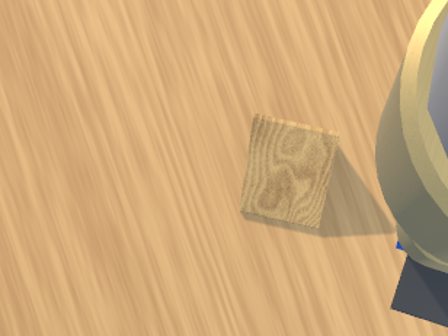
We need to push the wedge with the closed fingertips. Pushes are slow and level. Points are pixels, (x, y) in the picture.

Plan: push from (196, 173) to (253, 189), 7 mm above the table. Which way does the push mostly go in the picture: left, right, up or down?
right

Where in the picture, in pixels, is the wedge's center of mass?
(290, 162)

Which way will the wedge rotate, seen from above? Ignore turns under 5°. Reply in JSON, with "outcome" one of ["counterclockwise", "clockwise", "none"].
{"outcome": "counterclockwise"}
